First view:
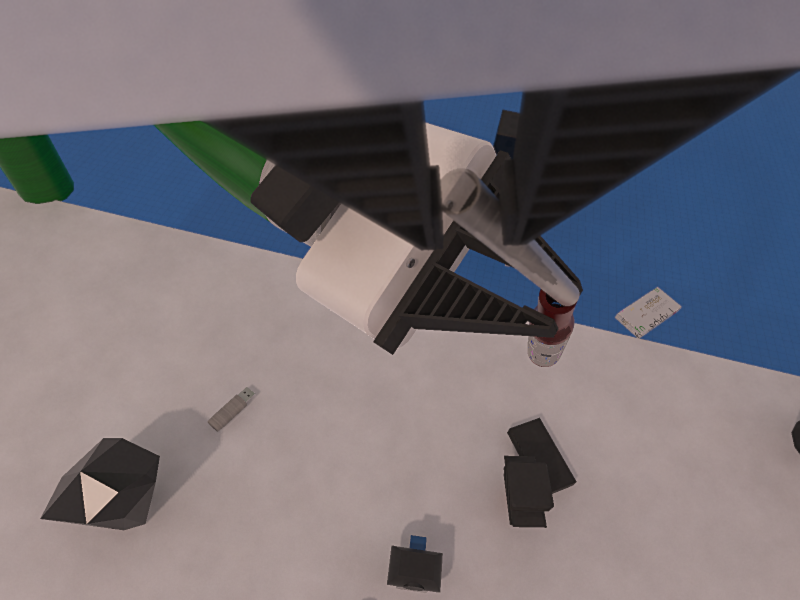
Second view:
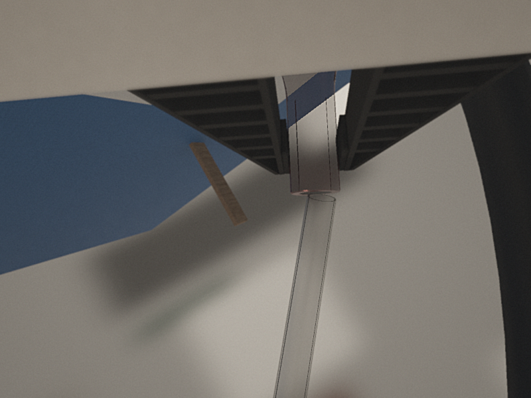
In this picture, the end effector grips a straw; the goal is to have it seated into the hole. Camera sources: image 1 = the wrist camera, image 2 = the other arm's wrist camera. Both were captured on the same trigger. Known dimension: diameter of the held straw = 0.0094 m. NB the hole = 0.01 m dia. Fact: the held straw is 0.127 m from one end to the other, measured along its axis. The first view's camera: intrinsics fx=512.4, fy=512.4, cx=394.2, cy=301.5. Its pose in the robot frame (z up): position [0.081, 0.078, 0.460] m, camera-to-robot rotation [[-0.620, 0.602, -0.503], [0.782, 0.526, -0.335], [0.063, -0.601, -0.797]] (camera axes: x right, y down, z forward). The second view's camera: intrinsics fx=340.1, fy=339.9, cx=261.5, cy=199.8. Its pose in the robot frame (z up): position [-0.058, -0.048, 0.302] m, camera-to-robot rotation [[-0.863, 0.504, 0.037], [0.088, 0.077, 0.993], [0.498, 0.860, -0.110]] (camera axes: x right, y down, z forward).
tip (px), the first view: (567, 294)
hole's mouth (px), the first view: (558, 296)
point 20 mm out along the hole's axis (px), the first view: (561, 282)
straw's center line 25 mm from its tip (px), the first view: (556, 284)
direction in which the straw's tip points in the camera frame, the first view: [0.46, 0.14, 0.87]
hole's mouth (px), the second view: (315, 193)
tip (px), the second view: (321, 197)
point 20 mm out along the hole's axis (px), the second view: (318, 257)
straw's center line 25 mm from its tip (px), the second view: (309, 275)
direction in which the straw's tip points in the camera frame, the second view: [0.19, -0.96, 0.20]
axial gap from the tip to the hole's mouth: 1.4 mm
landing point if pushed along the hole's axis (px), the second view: (321, 193)
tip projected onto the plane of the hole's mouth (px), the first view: (567, 295)
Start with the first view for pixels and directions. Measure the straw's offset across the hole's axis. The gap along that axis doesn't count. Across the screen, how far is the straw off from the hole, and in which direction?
3.4 mm to the right
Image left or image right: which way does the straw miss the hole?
Image right
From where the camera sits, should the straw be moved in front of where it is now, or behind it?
in front
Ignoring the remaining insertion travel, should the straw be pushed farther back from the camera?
No.
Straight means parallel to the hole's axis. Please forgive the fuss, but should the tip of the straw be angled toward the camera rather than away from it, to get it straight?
Yes
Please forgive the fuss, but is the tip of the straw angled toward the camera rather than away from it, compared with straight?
No
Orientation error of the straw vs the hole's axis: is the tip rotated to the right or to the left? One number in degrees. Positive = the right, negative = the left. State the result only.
+11.7
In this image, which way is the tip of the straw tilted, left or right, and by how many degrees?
Right, 11.7 degrees
